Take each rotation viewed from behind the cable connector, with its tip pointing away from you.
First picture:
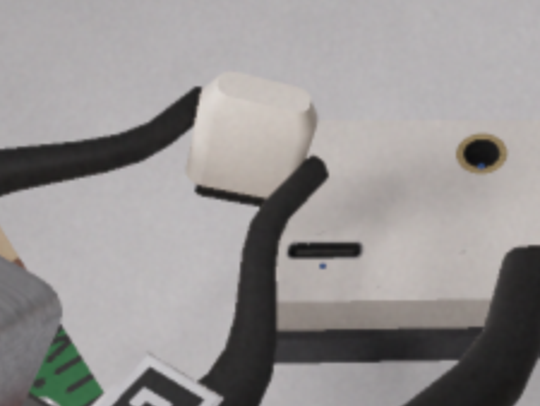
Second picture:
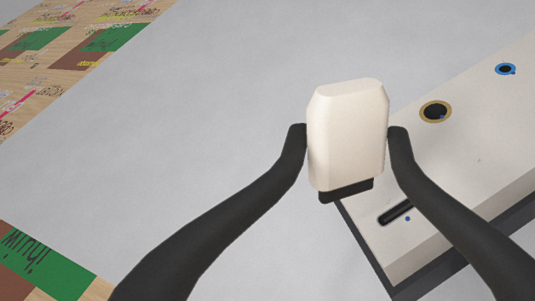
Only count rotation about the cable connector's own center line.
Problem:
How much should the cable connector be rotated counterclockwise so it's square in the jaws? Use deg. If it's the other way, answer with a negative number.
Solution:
-28.2
